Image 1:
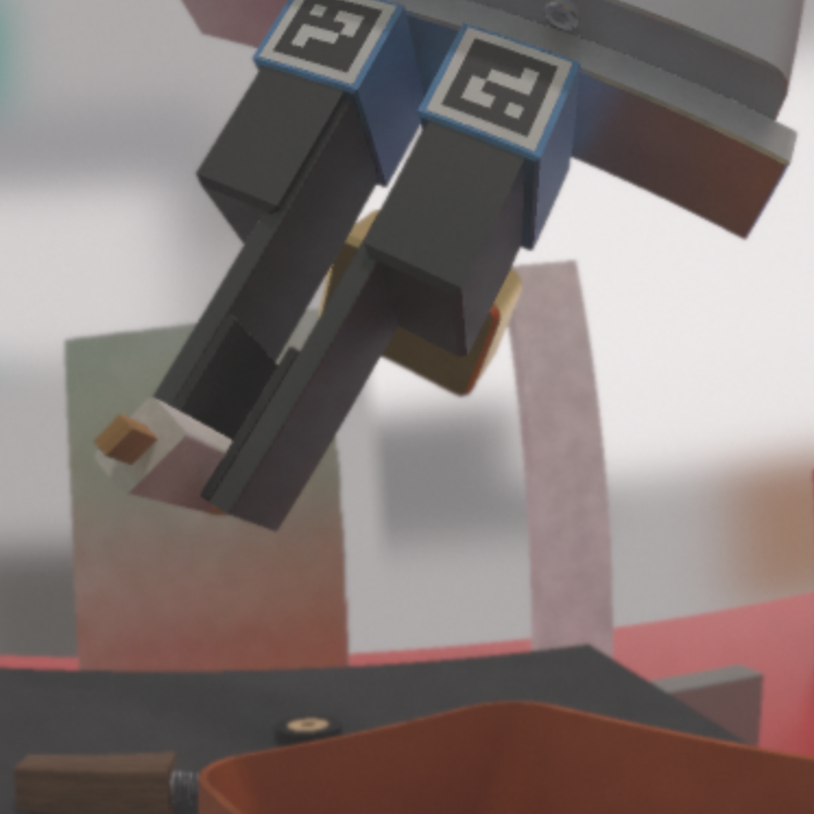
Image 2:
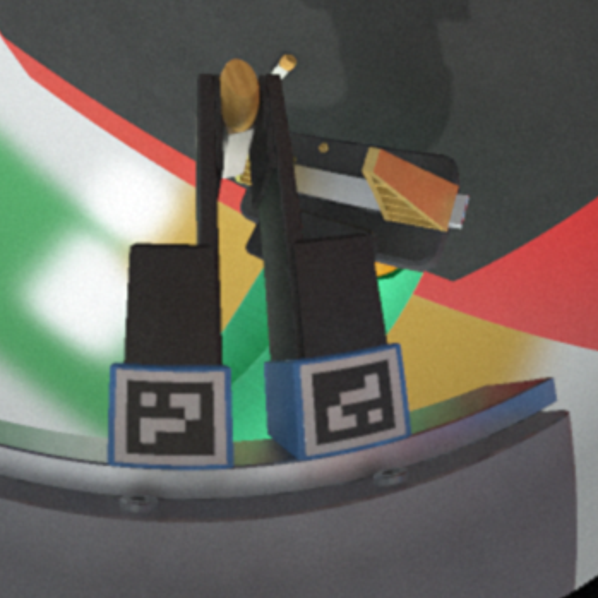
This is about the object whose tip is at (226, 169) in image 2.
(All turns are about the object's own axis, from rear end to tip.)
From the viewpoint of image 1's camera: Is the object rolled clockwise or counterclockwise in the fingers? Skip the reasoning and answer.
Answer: clockwise
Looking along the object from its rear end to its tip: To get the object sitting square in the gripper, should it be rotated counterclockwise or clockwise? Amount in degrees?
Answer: clockwise, 15 degrees
